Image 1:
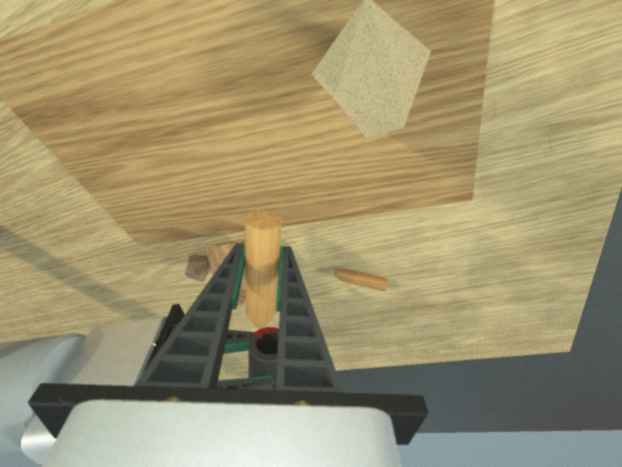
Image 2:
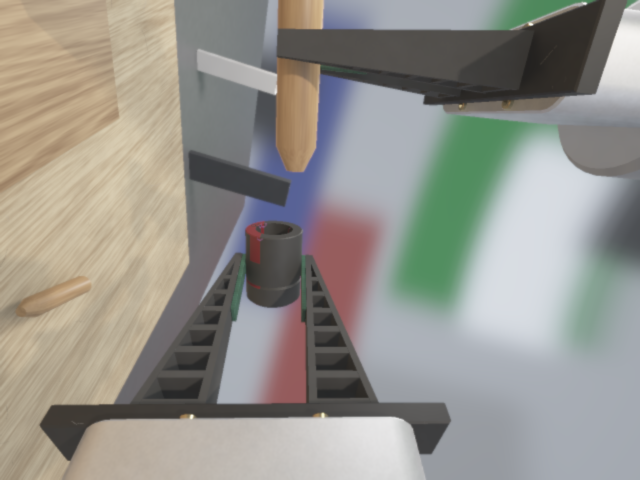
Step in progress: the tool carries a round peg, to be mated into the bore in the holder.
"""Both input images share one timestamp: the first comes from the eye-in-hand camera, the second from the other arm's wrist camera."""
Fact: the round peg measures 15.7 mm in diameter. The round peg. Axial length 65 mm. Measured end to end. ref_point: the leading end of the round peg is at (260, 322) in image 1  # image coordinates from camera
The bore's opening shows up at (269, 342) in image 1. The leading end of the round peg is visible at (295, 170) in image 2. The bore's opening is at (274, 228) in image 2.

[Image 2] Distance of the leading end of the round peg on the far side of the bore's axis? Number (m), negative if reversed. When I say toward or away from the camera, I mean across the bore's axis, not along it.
-0.0056
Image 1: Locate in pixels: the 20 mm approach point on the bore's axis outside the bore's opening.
(271, 320)
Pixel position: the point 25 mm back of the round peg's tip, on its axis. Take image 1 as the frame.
(261, 288)
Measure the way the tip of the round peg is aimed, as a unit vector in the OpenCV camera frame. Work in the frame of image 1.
[-0.10, 0.83, 0.55]
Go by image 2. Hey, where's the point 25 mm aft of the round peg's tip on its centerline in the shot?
(297, 103)
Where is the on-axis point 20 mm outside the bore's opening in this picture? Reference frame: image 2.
(274, 183)
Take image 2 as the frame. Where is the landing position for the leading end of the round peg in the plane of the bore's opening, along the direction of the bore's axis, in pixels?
(293, 233)
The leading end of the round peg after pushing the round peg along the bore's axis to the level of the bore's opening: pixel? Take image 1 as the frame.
(259, 354)
